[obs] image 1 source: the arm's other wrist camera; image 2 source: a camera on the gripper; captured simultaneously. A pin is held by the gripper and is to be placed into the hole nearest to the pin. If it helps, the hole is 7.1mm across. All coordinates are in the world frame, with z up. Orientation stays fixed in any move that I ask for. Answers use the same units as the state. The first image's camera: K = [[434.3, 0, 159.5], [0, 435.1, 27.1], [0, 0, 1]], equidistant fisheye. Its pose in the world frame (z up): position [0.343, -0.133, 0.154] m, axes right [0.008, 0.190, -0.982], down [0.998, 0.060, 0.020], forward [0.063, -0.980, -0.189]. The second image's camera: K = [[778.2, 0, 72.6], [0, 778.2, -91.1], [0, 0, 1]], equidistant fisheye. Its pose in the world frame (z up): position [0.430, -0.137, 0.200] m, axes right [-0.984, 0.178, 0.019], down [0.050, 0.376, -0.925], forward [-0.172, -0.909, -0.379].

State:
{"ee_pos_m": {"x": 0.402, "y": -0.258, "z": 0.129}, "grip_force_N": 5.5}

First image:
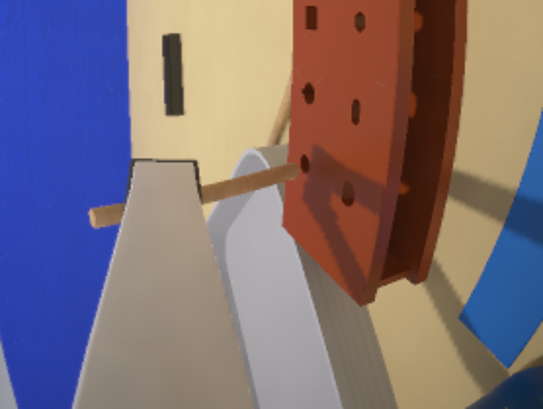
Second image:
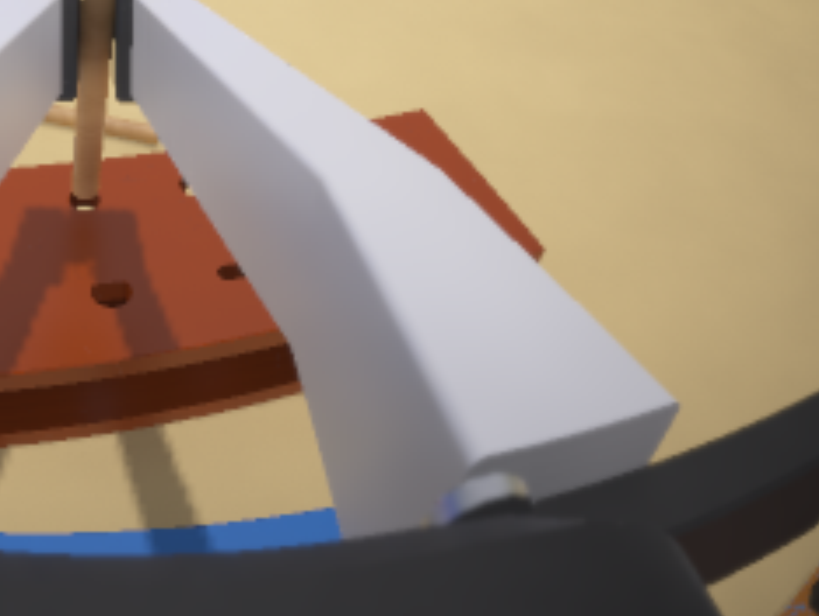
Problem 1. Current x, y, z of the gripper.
{"x": 0.402, "y": -0.258, "z": 0.129}
